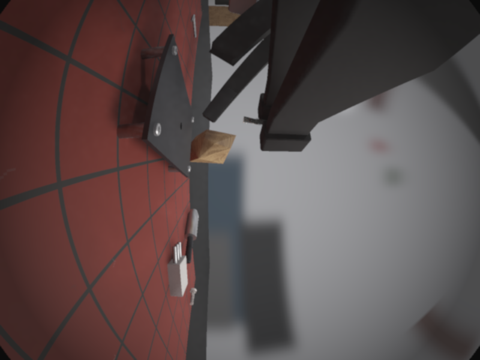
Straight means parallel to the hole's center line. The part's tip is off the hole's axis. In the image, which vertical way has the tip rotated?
Up
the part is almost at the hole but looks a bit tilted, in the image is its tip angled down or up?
its tip is angled up.
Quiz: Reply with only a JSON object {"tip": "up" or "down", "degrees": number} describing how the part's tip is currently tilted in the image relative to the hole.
{"tip": "up", "degrees": 5}
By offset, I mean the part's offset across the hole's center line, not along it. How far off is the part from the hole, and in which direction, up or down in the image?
4.2 mm up
